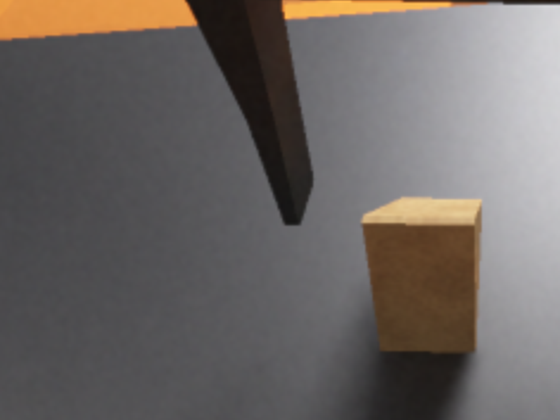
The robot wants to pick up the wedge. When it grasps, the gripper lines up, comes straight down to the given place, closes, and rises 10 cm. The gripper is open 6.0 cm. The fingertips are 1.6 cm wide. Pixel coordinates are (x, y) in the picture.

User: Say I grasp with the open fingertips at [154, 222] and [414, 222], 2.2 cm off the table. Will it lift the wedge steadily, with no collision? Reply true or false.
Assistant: false
